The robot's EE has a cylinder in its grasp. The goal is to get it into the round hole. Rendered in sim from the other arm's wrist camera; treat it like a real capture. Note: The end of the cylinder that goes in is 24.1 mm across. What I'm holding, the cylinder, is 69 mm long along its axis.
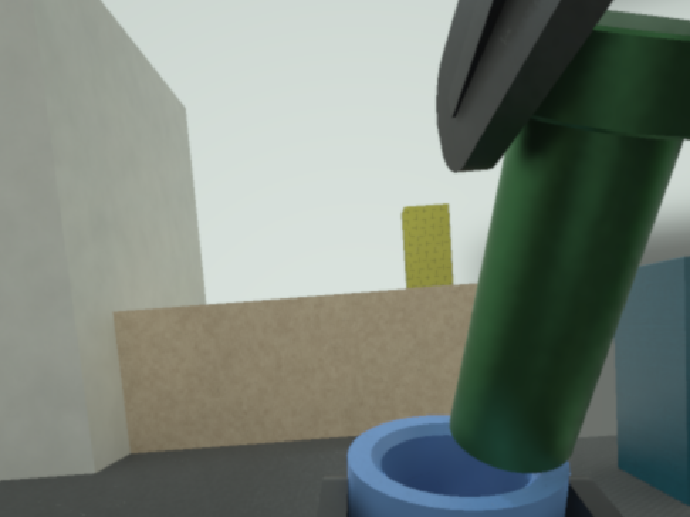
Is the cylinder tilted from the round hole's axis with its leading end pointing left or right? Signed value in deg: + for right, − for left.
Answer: -8

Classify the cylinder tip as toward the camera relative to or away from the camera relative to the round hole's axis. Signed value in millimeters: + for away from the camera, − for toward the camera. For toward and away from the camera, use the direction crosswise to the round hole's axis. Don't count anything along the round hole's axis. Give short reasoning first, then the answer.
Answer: Leading end at [510, 432], round hole at [456, 455]
Gap along the axis ≈ 4.0 mm
Pushed straight in, it lands at [508, 451]
Its miss has a component of 8.8 px away from the camera
Scale that way ≈ 2.13 px/mm
Offset = 8.8 / 2.13 = 4.1 mm
=> +4.1

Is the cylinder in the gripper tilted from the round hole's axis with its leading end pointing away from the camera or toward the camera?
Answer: Away

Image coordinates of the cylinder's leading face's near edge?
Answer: [507, 471]

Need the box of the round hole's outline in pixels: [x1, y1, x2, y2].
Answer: [381, 426, 533, 491]

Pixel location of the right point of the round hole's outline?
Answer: [533, 462]

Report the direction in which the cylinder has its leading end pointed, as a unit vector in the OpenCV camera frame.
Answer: [-0.08, 0.81, 0.58]

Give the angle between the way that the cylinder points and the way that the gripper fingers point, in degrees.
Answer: 45 degrees

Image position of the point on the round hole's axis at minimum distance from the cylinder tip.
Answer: [457, 436]
